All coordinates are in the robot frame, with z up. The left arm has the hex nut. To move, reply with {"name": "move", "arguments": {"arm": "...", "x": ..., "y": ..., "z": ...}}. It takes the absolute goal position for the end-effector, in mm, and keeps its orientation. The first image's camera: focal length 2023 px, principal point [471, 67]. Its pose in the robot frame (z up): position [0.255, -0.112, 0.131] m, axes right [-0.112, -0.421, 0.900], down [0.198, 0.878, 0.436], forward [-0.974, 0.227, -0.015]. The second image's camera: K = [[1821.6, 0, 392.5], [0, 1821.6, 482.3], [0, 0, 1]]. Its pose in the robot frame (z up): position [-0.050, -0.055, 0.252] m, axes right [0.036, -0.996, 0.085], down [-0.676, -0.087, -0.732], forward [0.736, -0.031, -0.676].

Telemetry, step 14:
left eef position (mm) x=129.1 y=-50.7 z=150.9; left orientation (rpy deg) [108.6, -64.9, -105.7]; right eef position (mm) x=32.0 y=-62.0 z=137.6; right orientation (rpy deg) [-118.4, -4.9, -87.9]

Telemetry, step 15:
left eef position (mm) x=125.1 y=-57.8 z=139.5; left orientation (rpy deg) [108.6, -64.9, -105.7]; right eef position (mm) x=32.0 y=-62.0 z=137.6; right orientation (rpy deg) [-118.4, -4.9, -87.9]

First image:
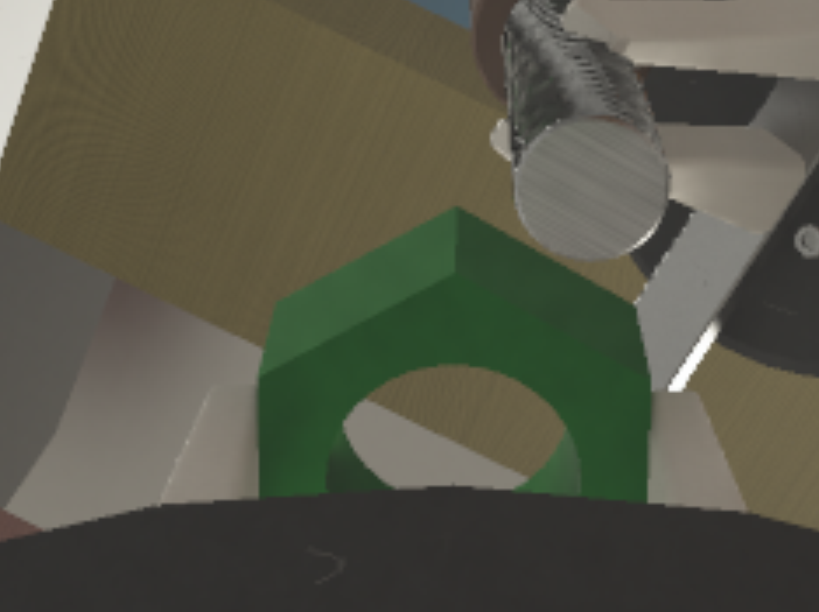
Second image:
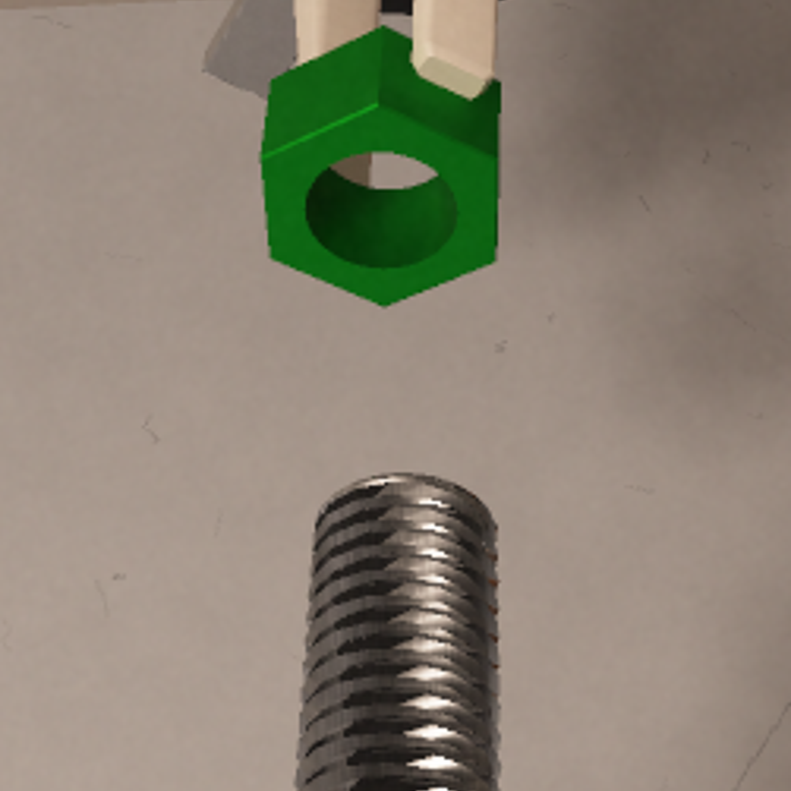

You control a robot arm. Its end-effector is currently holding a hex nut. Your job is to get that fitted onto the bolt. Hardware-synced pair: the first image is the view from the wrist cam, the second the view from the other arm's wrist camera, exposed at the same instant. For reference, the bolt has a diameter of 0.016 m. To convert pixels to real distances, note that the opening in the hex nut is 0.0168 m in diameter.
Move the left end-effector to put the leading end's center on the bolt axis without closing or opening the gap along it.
{"name": "move", "arguments": {"arm": "left", "x": 123.4, "y": -60.5, "z": 152.6}}

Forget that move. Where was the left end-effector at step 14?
x=129.1 y=-50.7 z=150.9

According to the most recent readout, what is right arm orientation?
[-118.4, -4.9, -87.9]
